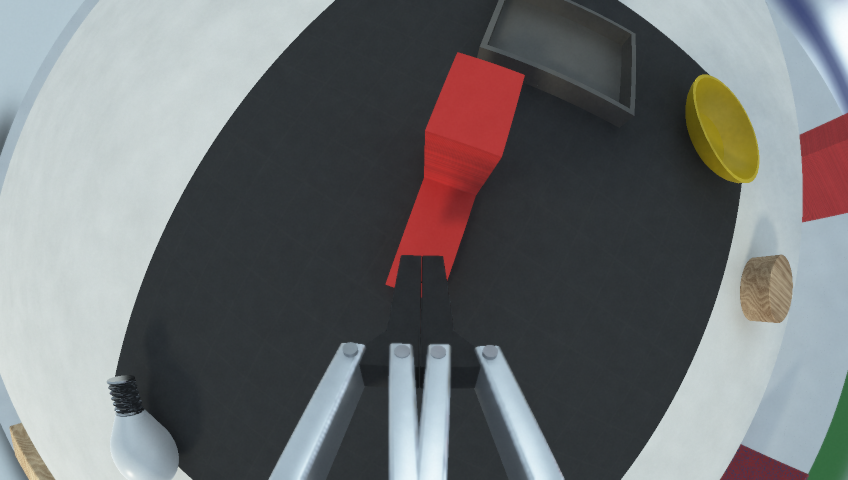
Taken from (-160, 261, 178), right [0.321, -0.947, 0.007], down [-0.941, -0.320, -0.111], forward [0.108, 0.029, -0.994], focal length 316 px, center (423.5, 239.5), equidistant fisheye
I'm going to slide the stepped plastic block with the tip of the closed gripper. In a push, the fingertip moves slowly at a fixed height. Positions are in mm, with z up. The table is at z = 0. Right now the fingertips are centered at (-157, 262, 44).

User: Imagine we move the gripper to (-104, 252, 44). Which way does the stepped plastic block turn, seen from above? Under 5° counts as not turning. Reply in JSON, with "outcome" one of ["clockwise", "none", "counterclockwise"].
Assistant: {"outcome": "counterclockwise"}

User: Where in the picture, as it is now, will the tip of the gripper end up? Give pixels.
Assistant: (481, 163)

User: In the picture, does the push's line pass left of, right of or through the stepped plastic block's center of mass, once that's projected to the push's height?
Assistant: Right of it

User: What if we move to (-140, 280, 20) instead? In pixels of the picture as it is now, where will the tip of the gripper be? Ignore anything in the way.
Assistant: (399, 225)

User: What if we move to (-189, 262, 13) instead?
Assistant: (401, 327)

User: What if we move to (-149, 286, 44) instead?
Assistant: (374, 232)

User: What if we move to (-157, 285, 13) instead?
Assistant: (380, 256)
